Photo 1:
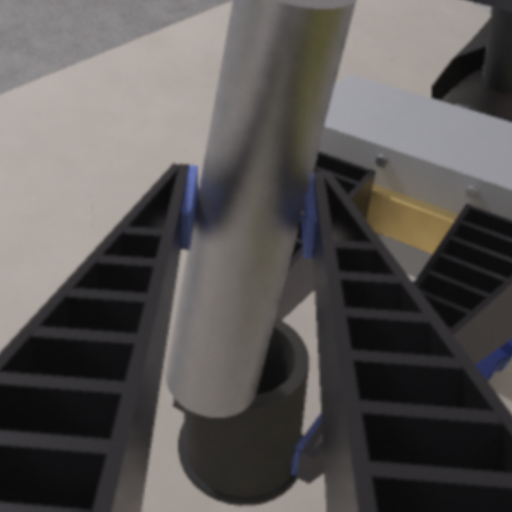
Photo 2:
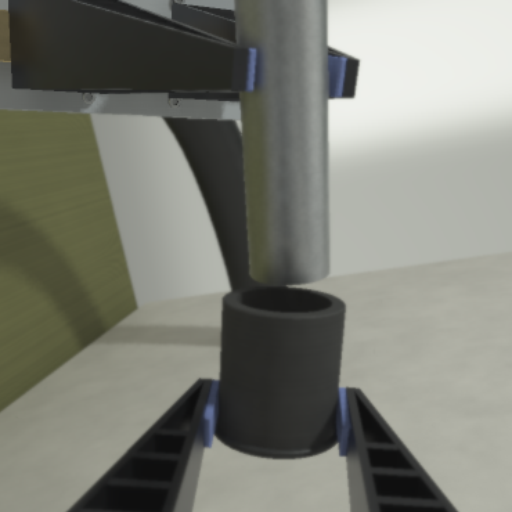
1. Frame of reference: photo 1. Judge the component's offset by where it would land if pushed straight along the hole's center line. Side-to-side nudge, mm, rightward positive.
7.9 mm

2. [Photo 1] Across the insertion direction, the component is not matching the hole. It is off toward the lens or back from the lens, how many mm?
Toward the lens, 11.3 mm.

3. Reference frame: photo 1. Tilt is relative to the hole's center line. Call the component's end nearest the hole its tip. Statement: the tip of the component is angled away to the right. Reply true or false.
false

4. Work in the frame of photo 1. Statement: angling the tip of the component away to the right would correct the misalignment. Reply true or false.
true

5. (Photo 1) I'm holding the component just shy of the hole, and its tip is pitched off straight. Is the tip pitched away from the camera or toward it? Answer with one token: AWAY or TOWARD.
TOWARD

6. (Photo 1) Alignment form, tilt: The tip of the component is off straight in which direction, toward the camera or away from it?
The tip is off straight by 3° toward the camera.
